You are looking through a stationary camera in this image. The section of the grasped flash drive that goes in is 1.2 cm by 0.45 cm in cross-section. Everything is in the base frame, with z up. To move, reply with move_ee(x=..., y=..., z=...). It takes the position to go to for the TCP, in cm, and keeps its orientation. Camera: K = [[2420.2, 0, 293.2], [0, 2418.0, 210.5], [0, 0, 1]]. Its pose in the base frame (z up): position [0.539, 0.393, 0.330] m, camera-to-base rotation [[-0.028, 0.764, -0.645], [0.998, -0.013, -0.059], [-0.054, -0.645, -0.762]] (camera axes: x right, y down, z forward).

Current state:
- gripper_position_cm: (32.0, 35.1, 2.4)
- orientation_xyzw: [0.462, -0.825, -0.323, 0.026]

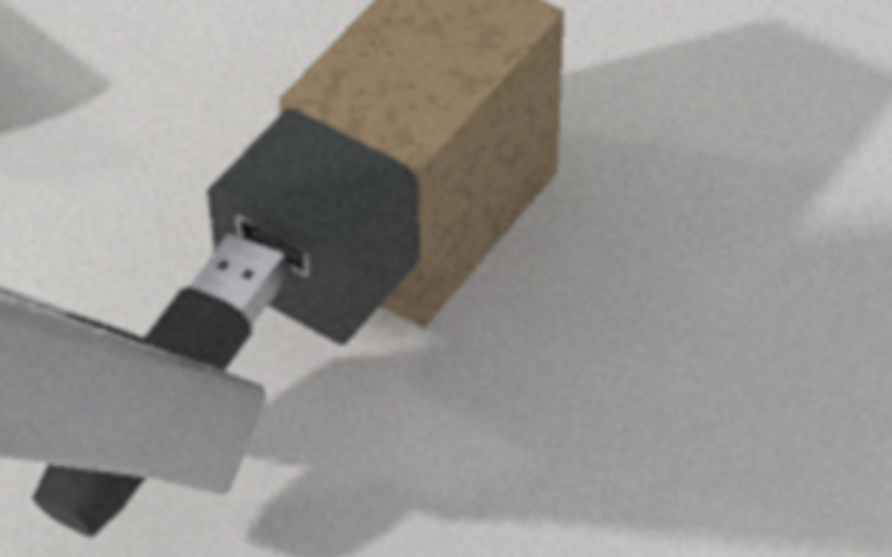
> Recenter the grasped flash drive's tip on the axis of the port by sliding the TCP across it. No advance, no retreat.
move_ee(x=32.1, y=35.2, z=2.4)
